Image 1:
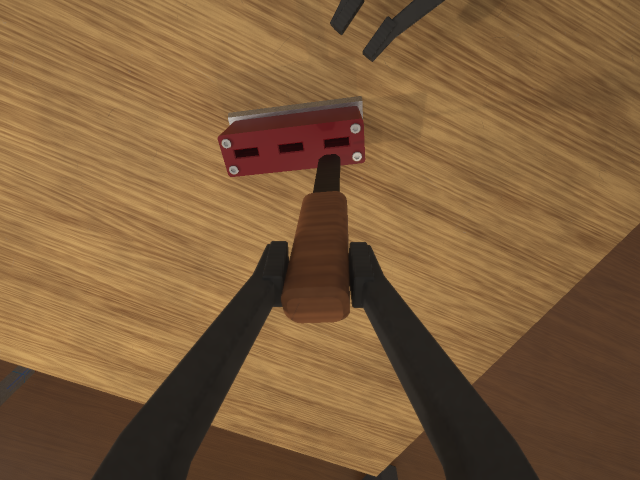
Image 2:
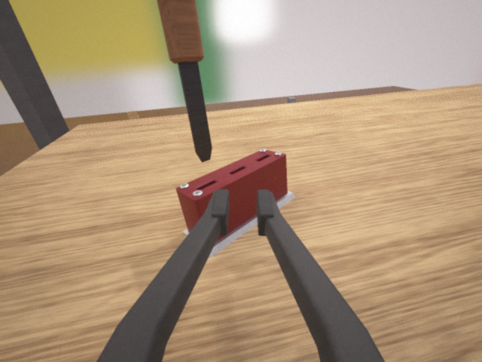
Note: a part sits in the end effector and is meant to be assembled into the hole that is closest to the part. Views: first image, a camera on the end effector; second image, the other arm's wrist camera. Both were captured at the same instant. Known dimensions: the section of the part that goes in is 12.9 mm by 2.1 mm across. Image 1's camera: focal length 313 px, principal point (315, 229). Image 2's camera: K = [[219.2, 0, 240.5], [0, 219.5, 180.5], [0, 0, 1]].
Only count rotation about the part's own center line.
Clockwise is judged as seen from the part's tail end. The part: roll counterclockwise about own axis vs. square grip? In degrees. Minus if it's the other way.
8
